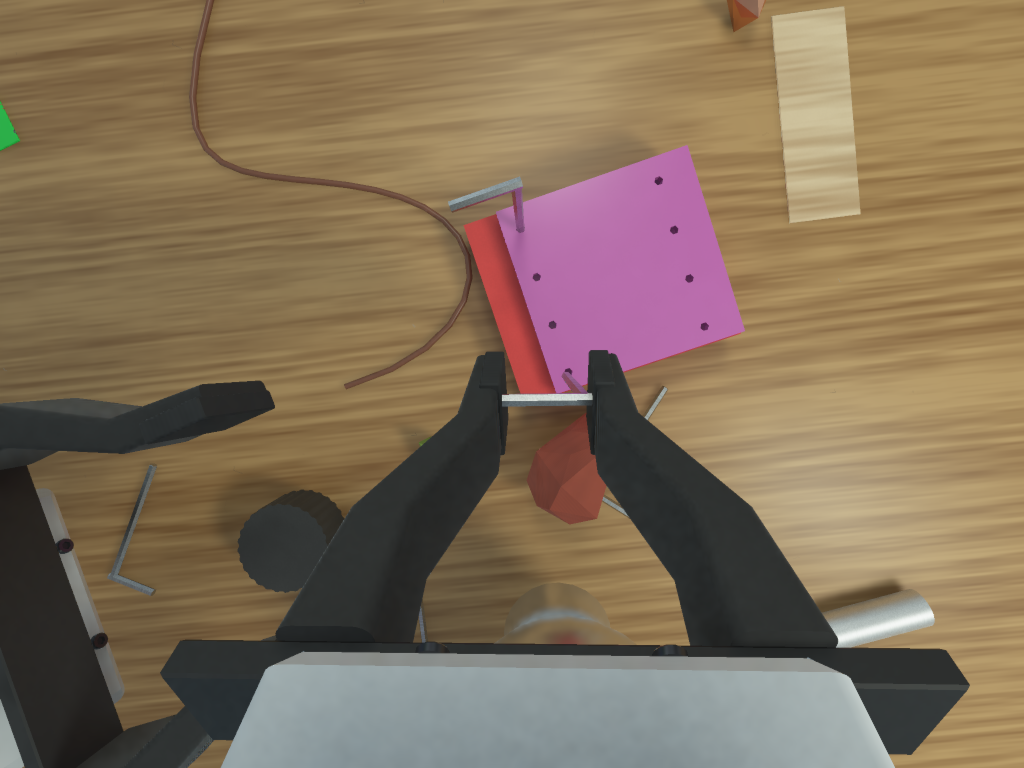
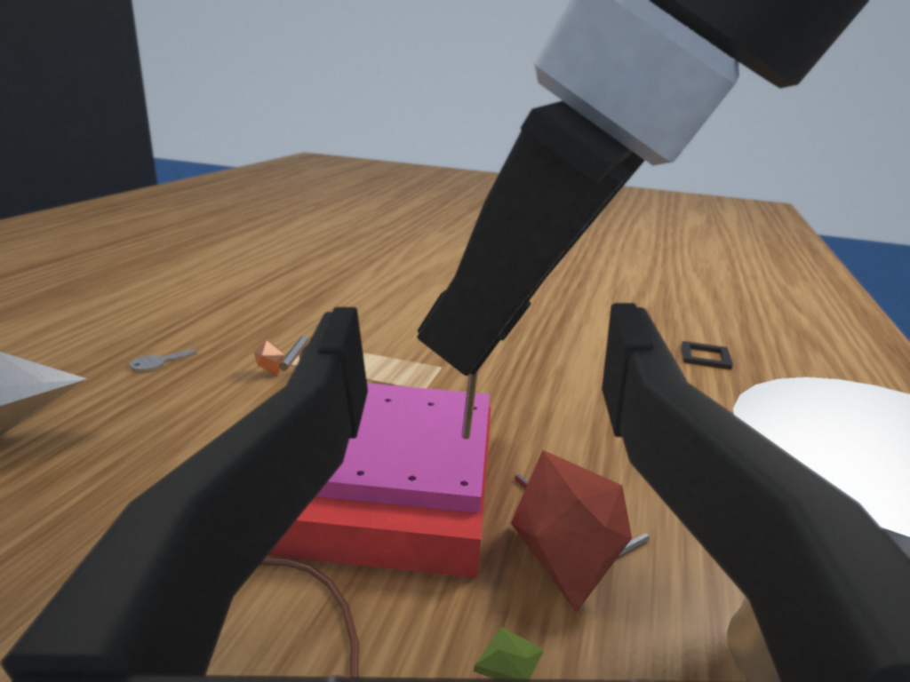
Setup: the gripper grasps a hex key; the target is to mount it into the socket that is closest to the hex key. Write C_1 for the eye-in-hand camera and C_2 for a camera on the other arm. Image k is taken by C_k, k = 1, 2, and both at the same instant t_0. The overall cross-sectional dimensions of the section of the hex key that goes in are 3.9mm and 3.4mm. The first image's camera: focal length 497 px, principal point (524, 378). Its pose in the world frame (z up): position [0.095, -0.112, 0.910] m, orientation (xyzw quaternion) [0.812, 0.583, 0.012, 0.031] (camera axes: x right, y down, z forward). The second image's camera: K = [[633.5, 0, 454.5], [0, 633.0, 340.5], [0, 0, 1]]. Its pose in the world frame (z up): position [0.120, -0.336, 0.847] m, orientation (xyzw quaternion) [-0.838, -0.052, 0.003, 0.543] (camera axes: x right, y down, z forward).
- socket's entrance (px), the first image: (568, 372)
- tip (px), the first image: (565, 375)
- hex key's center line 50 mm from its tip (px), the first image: (578, 390)
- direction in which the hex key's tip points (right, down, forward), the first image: [0.00, -0.10, 0.99]
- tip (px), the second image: (465, 437)
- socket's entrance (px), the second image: (464, 483)
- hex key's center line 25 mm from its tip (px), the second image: (471, 386)
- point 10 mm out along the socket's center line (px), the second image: (465, 465)
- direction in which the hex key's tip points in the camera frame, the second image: [-0.09, 0.91, 0.41]
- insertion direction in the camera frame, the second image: [-0.05, 0.91, 0.41]
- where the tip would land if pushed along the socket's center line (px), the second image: (462, 487)
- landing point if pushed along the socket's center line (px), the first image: (562, 372)
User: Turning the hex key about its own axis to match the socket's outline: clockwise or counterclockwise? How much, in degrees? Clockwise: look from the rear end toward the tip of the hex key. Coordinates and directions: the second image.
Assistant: Hard to tell from this view: probably between 8° counterclockwise and 37° counterclockwise. I'd look again from closer, or from another side.
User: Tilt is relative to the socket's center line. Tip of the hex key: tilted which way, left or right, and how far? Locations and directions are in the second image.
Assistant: 2° to the left
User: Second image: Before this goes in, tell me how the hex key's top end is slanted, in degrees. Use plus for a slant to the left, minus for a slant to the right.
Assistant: -2°
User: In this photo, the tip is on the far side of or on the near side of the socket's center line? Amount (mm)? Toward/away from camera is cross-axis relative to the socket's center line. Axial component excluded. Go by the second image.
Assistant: near side, 3 mm
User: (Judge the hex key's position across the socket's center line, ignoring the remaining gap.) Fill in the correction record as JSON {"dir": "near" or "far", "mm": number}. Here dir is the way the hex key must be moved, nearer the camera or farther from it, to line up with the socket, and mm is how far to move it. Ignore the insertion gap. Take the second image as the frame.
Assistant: {"dir": "far", "mm": 3}
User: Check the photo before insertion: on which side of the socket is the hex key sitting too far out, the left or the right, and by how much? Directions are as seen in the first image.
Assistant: The left, 3 mm
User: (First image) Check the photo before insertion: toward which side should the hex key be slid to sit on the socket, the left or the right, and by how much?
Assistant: The right, 3 mm
